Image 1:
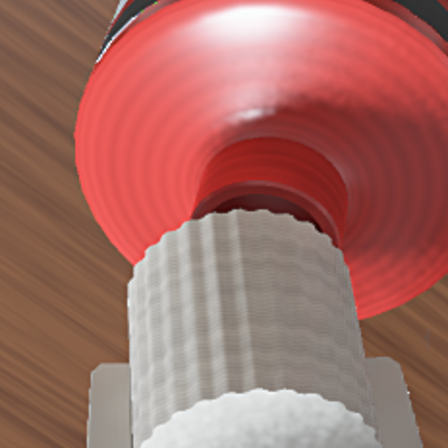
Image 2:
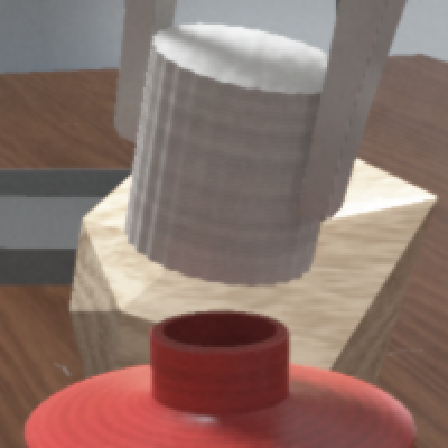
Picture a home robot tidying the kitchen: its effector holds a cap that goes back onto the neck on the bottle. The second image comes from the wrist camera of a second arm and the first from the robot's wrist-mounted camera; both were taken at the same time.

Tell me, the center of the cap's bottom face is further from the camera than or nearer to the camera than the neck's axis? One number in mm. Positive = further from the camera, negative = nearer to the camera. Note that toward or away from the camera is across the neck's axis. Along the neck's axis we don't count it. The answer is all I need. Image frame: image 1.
-2
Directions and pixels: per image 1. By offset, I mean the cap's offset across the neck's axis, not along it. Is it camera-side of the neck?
Yes.
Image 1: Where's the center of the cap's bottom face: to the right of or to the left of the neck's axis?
left
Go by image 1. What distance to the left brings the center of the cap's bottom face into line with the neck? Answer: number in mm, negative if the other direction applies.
-2
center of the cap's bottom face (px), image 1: x=238, y=293
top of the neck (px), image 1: x=262, y=244
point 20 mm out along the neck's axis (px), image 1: x=240, y=349
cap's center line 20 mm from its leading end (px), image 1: x=251, y=413
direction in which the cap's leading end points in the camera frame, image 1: [-0.03, -0.77, 0.64]
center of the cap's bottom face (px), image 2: x=219, y=244
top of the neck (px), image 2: x=219, y=329
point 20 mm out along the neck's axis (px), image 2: x=218, y=198
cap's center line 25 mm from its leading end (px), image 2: x=248, y=81
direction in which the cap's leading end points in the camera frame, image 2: [-0.19, 0.84, 0.51]
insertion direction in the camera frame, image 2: [-0.01, 0.92, 0.39]
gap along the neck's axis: 12 mm
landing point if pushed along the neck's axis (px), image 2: x=219, y=324
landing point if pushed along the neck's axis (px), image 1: x=252, y=230
